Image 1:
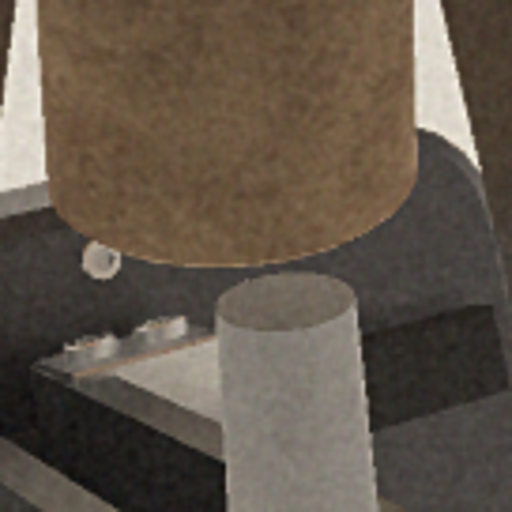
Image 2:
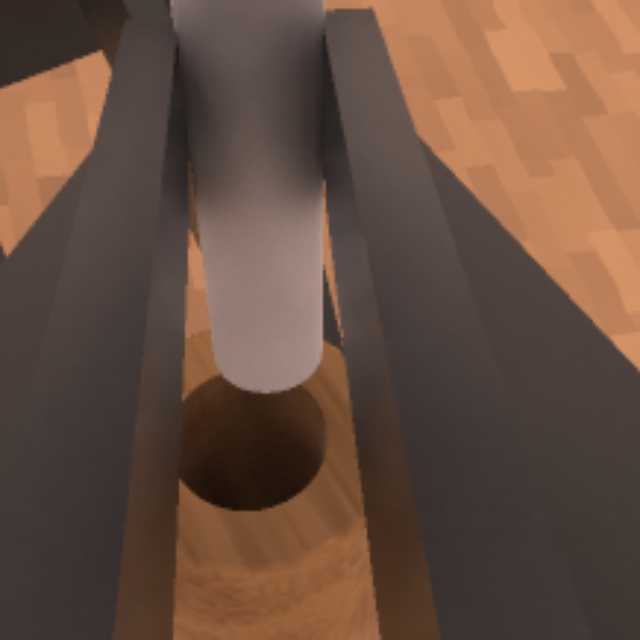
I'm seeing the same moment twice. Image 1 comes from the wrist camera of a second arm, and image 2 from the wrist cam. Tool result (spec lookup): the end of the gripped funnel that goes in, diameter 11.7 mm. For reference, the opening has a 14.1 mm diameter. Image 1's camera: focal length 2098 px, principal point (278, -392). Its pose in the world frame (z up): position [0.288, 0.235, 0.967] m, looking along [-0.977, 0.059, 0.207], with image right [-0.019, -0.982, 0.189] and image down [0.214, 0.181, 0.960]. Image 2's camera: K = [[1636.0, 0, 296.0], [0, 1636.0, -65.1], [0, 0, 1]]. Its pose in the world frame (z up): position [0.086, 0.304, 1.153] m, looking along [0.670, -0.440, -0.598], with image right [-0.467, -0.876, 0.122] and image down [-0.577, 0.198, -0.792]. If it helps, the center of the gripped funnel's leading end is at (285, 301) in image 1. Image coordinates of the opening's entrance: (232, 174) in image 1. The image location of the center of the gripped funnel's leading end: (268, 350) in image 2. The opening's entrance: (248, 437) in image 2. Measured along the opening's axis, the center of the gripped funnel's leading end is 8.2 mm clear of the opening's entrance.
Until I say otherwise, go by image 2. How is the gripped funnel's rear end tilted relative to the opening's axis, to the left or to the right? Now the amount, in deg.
0°

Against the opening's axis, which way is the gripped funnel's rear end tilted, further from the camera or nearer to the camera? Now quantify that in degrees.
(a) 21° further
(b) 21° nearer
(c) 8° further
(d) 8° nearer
c

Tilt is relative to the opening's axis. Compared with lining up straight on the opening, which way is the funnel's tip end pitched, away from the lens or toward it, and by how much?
Toward the lens, 8°

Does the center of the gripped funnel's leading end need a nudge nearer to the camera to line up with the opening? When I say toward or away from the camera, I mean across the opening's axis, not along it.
Yes

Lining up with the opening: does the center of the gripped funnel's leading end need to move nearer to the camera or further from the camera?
Nearer

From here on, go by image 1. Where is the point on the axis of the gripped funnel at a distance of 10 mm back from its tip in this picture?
(297, 445)

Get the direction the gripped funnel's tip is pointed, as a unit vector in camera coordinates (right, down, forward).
[-0.08, -0.99, -0.08]

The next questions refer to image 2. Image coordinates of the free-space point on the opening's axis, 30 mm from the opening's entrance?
(234, 219)

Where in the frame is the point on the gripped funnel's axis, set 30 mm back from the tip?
(251, 76)

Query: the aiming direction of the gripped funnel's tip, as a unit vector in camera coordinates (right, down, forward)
[0.03, 0.84, 0.55]

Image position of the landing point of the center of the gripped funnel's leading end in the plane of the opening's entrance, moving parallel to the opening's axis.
(270, 404)

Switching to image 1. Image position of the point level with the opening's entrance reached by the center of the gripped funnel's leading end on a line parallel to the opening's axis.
(280, 188)
